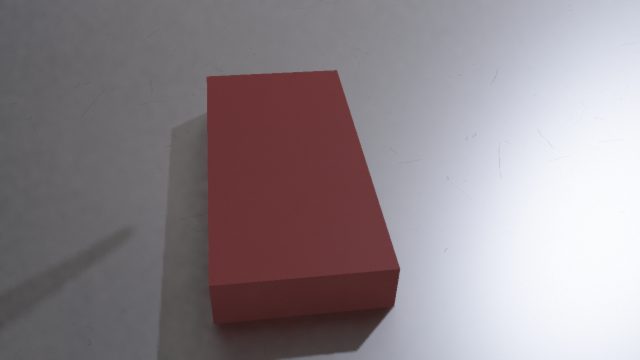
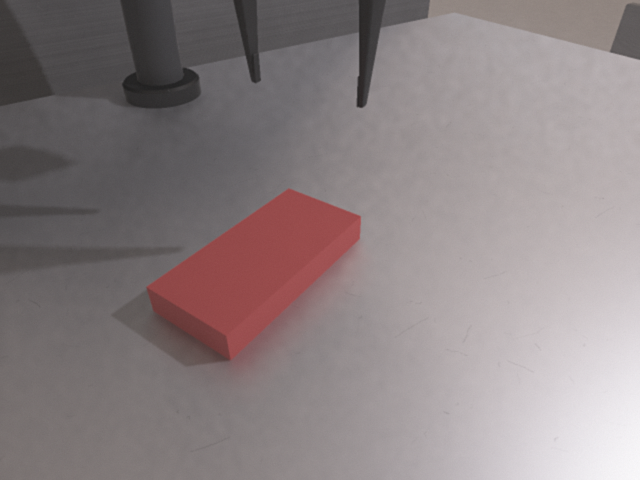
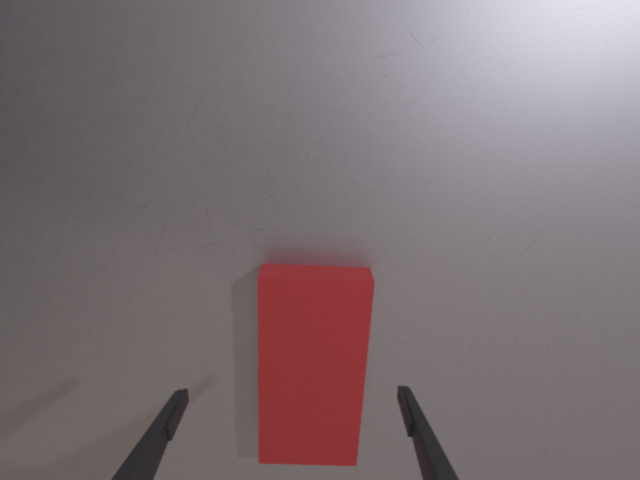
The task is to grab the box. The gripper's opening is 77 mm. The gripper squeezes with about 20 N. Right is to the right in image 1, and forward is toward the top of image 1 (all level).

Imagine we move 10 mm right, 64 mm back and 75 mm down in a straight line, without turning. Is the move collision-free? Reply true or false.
true
